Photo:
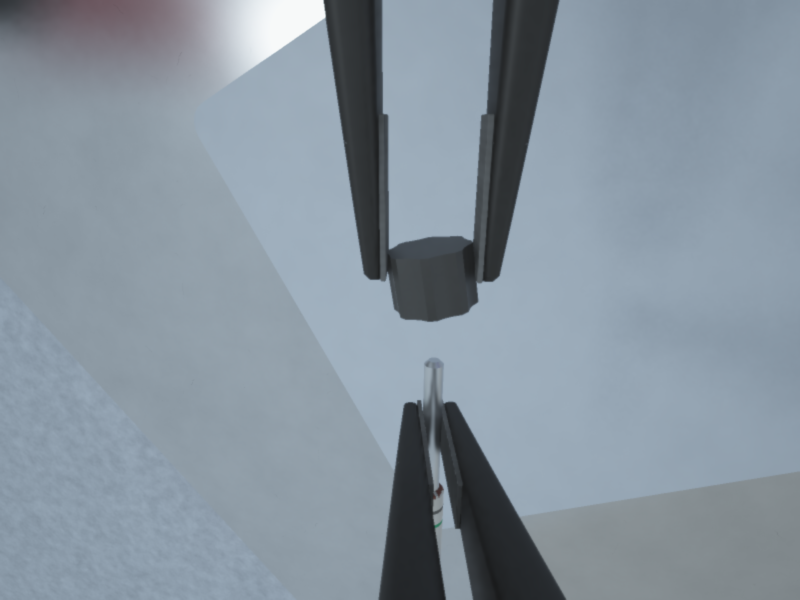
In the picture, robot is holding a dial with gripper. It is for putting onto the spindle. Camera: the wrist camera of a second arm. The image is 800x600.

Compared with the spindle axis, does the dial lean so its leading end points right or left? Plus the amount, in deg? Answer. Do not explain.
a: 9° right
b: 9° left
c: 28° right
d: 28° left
a

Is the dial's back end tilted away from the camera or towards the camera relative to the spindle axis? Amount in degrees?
1° towards

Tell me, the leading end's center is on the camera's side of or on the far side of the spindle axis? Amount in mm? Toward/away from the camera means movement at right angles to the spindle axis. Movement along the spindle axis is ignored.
2.5 mm to the camera's side
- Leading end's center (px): x=436, y=305
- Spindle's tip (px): x=434, y=359
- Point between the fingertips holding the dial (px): x=430, y=274
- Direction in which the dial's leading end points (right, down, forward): [0.15, 0.93, 0.34]
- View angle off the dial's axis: 69°
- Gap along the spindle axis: 18.9 mm
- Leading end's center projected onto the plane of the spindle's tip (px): x=434, y=363
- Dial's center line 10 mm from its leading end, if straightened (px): x=437, y=272
